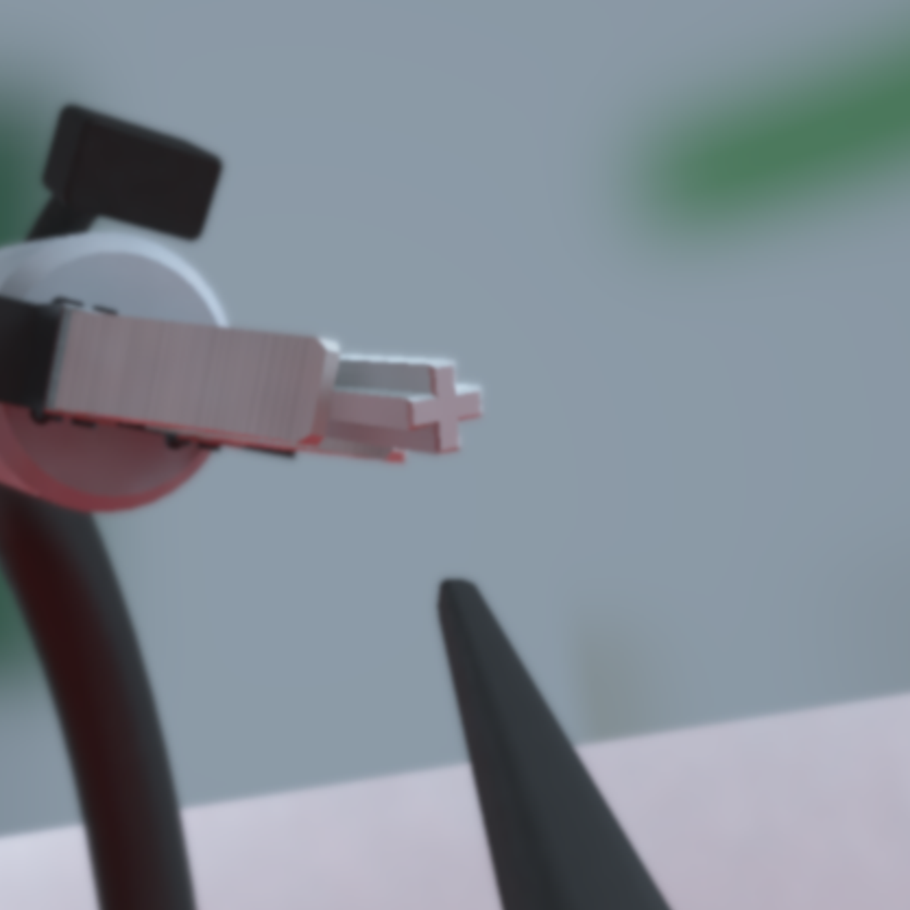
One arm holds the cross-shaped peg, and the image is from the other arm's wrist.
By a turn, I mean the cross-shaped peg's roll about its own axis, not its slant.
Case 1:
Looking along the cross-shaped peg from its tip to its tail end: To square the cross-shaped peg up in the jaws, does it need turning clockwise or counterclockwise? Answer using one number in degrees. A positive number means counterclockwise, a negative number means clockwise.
-19

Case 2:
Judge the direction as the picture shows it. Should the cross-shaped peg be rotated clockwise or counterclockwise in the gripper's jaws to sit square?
clockwise

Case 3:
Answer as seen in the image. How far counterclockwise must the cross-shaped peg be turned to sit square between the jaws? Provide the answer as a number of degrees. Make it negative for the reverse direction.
-19
